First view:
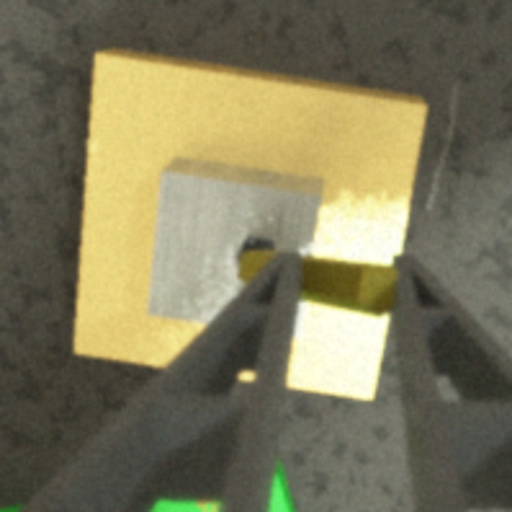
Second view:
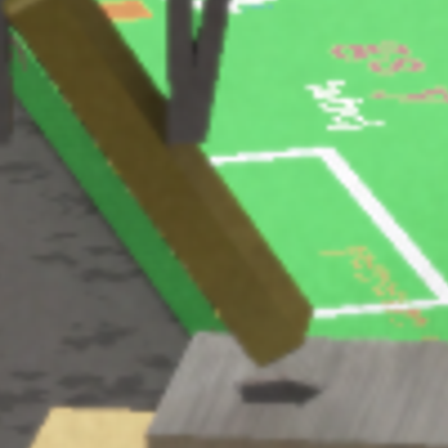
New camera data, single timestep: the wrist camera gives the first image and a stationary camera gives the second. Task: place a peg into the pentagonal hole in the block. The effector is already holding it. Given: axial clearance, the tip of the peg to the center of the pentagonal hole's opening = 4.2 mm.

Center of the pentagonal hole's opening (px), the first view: (258, 256)
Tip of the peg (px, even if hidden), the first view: (254, 269)
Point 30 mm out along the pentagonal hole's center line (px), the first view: (239, 316)
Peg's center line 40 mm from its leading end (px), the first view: (369, 288)
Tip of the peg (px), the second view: (282, 341)
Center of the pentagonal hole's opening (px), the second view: (278, 389)
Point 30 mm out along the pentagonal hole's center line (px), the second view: (273, 68)
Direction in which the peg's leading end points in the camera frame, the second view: [0.50, 0.68, 0.53]
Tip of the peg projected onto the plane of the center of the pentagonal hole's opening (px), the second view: (283, 385)
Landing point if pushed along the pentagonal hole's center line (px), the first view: (256, 261)
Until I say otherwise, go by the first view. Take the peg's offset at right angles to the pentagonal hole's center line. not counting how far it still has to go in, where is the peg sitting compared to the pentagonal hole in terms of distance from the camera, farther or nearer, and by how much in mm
farther, 1.0 mm
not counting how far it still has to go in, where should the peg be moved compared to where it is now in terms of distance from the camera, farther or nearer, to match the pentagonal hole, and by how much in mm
nearer, 1.0 mm
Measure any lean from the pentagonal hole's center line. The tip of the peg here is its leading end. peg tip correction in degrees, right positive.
24
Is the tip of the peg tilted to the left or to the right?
The tip is tilted to the left.
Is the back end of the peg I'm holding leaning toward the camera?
Yes.
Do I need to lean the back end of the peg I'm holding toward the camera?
No.
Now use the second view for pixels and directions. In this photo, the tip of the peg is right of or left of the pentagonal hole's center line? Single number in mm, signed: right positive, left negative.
+0.4
